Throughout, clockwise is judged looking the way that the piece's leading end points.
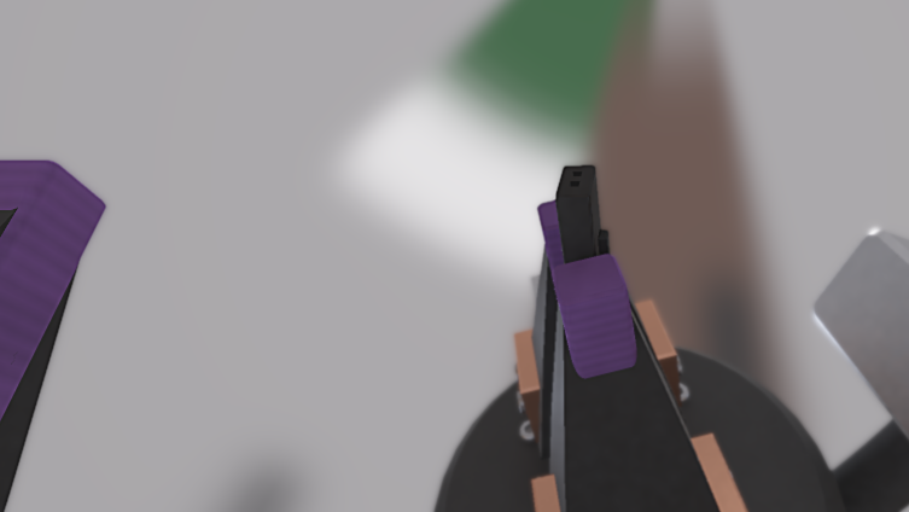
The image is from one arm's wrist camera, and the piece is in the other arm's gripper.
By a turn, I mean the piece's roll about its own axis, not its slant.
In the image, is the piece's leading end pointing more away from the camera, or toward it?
Toward
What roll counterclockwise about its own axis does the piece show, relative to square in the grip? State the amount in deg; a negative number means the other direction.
+19
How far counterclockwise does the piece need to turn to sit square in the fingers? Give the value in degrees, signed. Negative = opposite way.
-19
